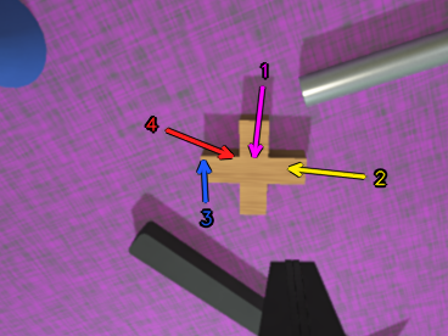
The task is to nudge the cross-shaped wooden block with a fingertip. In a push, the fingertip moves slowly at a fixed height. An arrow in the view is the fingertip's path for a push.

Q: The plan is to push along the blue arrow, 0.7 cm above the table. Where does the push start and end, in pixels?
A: From [205, 200] to [203, 162]

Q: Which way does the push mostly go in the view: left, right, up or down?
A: up

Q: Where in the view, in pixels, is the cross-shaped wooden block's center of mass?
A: [253, 165]

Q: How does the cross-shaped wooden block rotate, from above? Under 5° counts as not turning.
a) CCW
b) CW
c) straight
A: b
